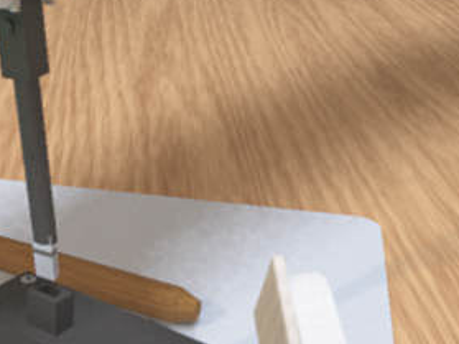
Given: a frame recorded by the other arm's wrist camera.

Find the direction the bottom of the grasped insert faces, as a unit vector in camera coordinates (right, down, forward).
[0.10, 0.87, 0.47]

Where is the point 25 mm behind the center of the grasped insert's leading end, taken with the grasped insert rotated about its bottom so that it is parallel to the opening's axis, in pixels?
(49, 188)

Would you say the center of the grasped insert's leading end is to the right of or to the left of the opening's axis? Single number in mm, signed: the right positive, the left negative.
-0.3

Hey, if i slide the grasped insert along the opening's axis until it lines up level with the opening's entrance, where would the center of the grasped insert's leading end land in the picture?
(49, 295)

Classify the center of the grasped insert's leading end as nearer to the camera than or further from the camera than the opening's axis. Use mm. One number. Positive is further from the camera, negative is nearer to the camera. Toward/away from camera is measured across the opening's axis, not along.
-2.3

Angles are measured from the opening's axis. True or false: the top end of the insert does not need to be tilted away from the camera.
False

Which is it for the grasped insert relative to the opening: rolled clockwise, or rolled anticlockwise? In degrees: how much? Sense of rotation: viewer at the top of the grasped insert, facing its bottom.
Unclear from this view: somewhere between 7° clockwise and 26° anticlockwise. I'd look again from closer, or from another side.

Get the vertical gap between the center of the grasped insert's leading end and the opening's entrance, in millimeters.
5.9

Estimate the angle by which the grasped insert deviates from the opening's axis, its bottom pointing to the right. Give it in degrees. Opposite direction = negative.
6

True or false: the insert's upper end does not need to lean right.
false

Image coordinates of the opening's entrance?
(50, 290)

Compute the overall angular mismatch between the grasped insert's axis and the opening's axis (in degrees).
6
